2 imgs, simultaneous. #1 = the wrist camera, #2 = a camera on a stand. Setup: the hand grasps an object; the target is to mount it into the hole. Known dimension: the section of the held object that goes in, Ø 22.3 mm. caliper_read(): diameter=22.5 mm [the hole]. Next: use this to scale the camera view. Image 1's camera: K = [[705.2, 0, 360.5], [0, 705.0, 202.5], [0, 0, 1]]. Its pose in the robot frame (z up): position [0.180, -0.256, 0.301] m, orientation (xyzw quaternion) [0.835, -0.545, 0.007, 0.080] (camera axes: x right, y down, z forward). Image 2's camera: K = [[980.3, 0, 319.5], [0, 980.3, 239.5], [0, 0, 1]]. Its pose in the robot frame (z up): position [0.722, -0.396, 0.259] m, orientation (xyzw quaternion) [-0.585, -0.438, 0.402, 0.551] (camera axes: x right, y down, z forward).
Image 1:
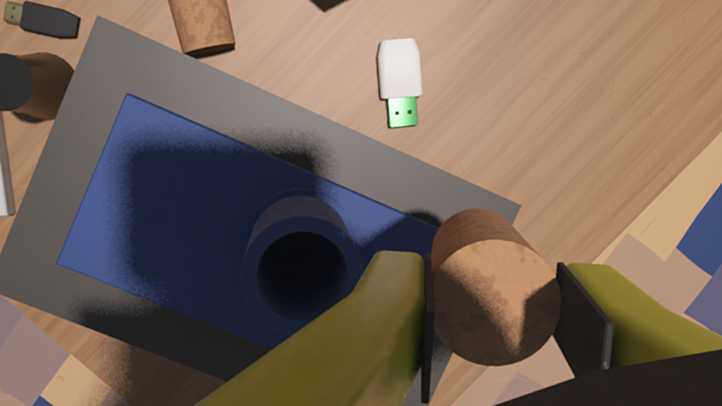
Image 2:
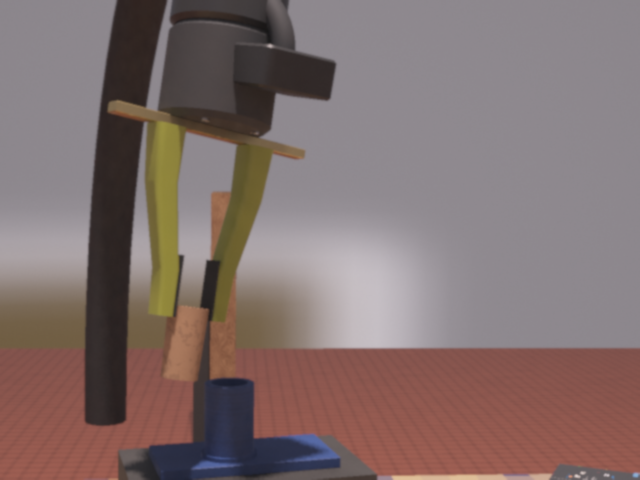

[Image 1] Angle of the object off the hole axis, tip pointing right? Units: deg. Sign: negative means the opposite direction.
10.4

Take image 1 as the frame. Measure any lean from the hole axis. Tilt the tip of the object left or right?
Left

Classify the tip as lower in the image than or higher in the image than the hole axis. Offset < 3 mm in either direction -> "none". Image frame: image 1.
higher

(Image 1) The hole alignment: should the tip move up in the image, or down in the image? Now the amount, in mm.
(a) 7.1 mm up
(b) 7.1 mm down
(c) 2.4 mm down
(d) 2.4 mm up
b

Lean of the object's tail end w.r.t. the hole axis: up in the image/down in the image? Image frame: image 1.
down

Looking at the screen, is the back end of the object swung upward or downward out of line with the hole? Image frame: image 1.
downward
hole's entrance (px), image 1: (302,276)
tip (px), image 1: (476,252)
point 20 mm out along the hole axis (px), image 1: (304,297)
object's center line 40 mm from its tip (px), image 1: (493,301)
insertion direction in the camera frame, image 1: [-0.10, -0.13, 0.99]
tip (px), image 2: (178,378)
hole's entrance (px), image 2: (229,382)
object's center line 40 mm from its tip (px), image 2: (188,309)
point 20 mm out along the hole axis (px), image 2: (229,349)
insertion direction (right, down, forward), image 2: [-0.01, 1.00, 0.07]
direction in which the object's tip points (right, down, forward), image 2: [-0.13, 0.99, -0.07]
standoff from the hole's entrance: 8.9 mm
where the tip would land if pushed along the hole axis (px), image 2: (178,393)
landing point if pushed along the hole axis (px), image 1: (467,245)

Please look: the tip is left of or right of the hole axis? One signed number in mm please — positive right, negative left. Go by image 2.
-29.8

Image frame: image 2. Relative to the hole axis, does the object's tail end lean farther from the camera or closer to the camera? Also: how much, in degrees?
farther, 7.4°

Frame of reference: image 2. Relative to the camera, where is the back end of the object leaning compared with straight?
Away from the camera
